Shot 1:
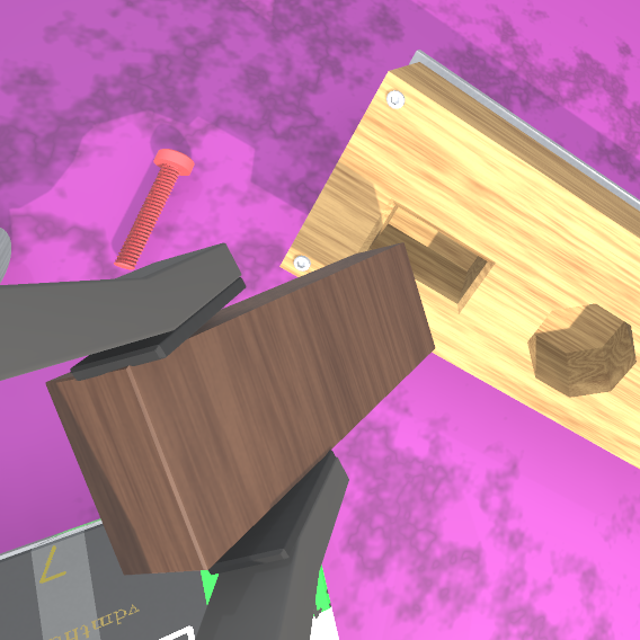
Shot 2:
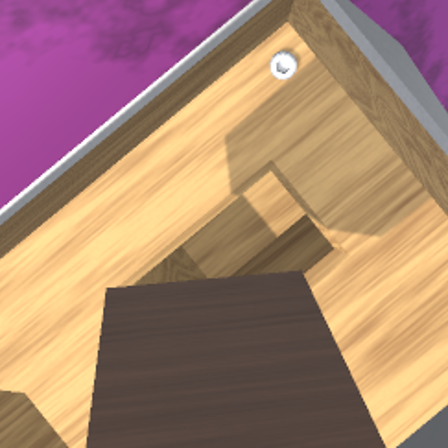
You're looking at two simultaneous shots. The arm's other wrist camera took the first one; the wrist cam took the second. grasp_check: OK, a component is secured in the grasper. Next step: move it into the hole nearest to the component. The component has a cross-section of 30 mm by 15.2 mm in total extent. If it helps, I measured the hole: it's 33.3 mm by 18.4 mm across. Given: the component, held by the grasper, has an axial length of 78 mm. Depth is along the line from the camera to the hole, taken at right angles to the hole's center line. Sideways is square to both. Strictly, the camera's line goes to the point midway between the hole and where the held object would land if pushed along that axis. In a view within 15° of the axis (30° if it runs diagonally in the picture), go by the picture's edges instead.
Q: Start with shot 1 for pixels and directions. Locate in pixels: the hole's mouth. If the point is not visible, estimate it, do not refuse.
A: (426,258)

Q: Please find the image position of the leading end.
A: (395,300)

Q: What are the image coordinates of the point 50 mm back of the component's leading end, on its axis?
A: (269,383)

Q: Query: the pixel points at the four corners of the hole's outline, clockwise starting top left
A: (393,206), (487,264), (456,307), (365,253)

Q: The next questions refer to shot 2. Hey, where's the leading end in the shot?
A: (205,331)

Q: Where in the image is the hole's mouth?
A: (231,273)

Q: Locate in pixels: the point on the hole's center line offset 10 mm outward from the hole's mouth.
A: (223,303)

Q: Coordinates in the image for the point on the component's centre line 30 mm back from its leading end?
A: (220,432)

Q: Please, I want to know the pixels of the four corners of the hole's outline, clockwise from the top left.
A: (128,292), (269,175), (334,254), (192,371)

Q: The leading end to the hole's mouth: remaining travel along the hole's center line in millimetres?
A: 25 mm

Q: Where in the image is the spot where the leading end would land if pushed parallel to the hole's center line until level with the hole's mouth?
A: (227,251)

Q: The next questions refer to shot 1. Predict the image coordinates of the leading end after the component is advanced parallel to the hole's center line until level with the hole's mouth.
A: (415,263)

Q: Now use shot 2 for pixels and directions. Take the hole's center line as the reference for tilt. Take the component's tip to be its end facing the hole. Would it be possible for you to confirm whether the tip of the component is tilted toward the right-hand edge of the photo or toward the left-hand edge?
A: It is tilted toward the left-hand edge.

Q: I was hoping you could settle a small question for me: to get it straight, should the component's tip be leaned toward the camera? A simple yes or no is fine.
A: Yes

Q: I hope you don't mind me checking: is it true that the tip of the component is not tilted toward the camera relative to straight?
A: Yes

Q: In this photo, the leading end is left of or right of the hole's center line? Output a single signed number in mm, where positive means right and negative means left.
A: -2

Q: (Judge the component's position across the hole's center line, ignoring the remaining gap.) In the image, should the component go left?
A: No

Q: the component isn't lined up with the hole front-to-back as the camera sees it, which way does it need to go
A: back, away from the camera

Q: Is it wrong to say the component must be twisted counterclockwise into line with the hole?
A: No

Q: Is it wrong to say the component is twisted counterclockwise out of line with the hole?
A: Yes
